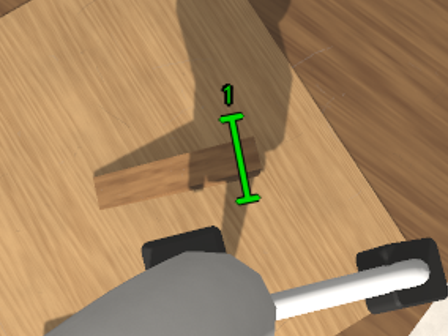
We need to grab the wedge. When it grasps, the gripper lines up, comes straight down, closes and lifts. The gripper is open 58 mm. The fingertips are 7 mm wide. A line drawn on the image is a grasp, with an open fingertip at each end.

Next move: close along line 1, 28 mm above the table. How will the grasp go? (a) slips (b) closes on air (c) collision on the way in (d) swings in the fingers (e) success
b
